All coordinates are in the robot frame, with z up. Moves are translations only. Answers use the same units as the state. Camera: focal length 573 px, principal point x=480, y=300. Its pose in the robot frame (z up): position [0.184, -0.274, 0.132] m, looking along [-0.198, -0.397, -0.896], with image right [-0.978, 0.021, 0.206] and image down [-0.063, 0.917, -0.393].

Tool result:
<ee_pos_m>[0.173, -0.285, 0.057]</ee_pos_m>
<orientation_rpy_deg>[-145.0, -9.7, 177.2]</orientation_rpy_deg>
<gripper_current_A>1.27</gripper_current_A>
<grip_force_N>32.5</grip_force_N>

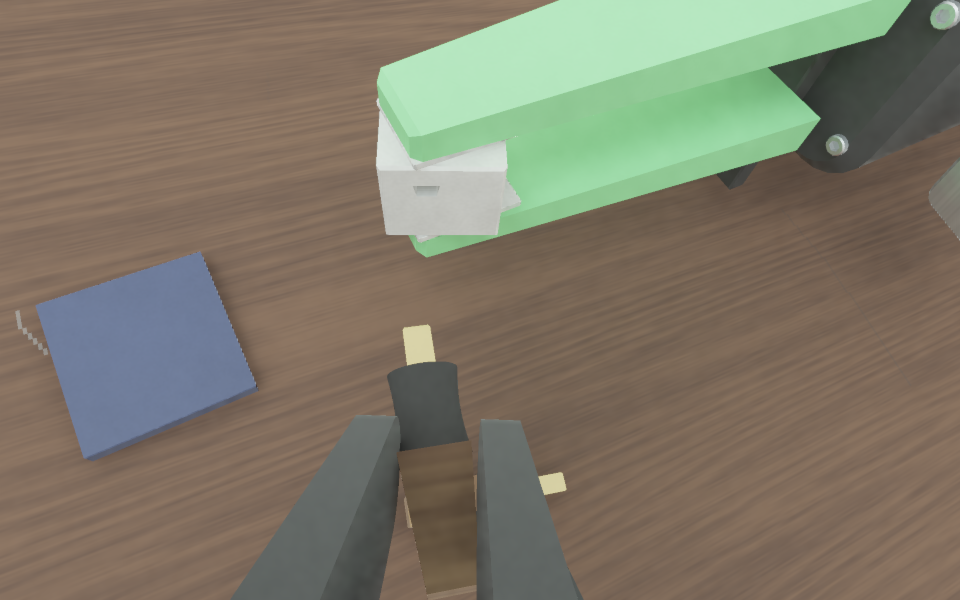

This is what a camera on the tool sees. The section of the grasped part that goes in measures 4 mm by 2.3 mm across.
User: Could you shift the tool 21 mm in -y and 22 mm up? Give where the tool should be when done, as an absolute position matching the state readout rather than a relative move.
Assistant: [0.173, -0.306, 0.079]
